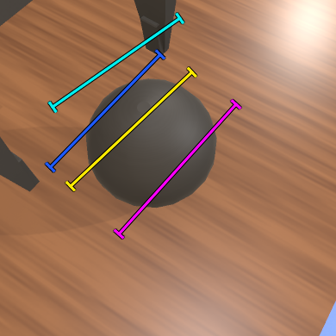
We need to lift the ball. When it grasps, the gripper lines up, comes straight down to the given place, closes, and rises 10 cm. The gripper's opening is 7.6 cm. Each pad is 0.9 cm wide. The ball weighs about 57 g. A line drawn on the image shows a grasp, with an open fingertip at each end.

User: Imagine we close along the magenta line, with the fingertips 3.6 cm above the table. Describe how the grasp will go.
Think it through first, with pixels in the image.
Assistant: Open fingertips: (118, 234) and (236, 104)
Way in: clear.
The fingers overlap it by 1.6 cm from their tips.
They meet a corner or a slope.
That's too steep for friction to hold.
Answer: It slips out as the fingers close.
